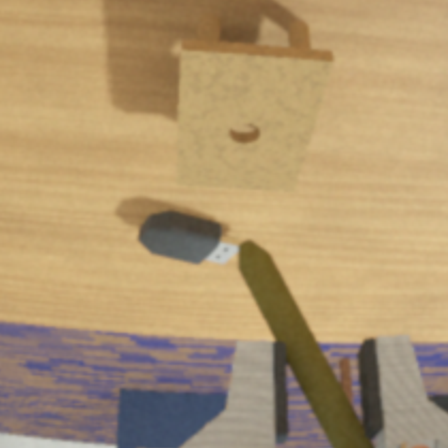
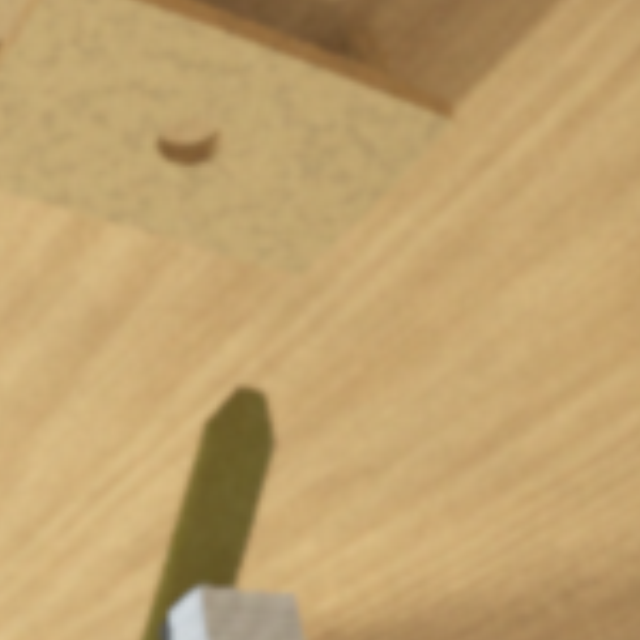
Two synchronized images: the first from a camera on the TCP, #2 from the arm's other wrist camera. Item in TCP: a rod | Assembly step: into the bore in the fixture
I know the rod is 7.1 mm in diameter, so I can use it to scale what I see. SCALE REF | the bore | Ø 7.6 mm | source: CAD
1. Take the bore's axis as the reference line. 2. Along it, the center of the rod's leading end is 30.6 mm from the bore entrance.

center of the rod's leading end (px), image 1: [244, 243]
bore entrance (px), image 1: [244, 133]
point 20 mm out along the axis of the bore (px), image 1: [245, 207]
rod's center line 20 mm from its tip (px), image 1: [291, 331]
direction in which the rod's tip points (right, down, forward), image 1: [-0.45, -0.81, 0.39]
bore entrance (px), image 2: [190, 142]
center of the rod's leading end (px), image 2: [251, 390]
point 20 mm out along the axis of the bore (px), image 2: [208, 293]
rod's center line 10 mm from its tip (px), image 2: [223, 492]
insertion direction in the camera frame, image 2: [-0.02, -0.80, 0.60]
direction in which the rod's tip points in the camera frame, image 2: [0.29, -0.92, 0.25]
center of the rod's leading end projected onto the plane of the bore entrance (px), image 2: [219, 148]
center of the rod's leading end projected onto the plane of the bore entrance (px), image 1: [244, 124]
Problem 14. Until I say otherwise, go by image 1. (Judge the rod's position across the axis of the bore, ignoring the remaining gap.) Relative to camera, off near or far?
Near
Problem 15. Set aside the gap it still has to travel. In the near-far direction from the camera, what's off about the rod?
It's too near the camera.
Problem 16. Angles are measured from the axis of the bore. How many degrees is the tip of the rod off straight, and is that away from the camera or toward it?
11°, toward the camera
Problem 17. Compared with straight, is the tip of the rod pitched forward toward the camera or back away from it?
The tip is pitched forward toward the camera.
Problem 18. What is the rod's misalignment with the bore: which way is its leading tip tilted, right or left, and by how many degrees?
Left, 26 degrees
